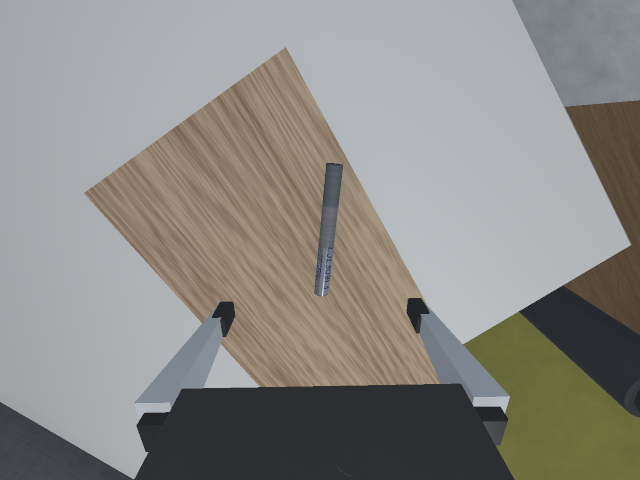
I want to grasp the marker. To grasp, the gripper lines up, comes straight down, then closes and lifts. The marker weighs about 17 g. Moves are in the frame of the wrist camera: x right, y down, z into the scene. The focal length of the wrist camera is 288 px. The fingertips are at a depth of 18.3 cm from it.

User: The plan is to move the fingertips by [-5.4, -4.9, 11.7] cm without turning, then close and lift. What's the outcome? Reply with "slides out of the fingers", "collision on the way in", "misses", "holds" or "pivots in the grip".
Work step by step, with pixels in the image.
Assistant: Open fingertips: [216, 234] and [321, 232]
Their height above the table: 0.5 cm
Way in: a finger hits the marker at [327, 241].
Answer: collision on the way in

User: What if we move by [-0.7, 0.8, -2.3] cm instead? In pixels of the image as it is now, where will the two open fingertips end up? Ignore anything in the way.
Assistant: [209, 332] and [405, 328]

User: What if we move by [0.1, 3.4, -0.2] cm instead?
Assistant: [235, 363] and [409, 360]

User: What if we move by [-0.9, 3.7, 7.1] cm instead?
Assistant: [248, 331] and [372, 328]

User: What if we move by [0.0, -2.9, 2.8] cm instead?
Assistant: [246, 259] and [395, 257]

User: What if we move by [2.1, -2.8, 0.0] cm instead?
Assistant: [268, 264] and [440, 260]

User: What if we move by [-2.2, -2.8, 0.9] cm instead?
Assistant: [206, 263] and [370, 260]

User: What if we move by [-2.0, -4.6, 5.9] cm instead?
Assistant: [231, 237] and [361, 235]

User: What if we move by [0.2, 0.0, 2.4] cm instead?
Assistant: [248, 300] and [399, 297]
